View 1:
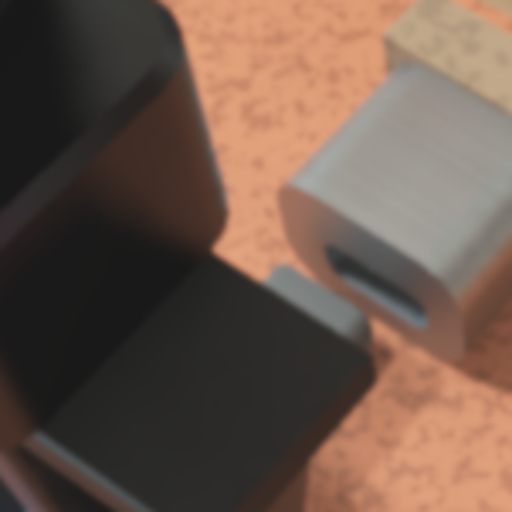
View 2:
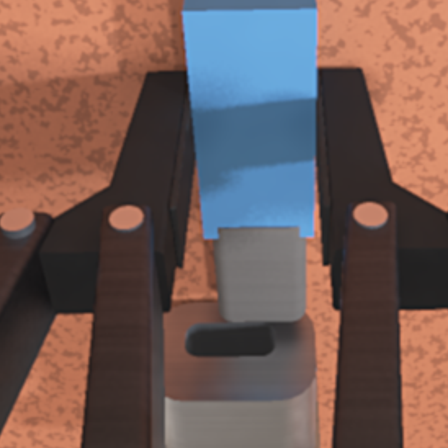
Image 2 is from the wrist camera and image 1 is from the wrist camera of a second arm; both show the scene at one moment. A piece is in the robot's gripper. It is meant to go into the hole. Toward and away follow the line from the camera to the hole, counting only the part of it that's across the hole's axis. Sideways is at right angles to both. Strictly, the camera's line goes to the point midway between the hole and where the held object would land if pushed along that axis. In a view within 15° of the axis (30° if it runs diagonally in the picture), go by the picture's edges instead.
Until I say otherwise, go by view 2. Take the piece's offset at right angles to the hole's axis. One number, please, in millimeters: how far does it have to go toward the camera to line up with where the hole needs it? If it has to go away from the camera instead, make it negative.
+5 mm

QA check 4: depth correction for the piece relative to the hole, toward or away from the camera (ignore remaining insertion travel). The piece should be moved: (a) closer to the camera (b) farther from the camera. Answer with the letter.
a

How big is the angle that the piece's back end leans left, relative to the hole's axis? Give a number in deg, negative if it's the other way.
0

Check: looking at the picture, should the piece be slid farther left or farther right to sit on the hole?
Farther left

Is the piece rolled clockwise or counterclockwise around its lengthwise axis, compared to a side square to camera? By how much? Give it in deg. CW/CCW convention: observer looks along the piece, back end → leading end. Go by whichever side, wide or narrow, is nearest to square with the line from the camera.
2 degrees clockwise
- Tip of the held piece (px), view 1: [327, 301]
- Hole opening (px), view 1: [375, 286]
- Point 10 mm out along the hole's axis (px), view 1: [333, 333]
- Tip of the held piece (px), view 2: [262, 306]
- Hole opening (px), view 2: [230, 339]
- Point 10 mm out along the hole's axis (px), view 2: [228, 308]
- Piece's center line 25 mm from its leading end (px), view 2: [259, 221]
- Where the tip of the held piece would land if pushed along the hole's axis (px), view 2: [262, 318]
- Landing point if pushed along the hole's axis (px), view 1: [343, 283]

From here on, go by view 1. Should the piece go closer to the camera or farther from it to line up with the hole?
Closer

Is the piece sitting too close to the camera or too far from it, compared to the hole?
Too far
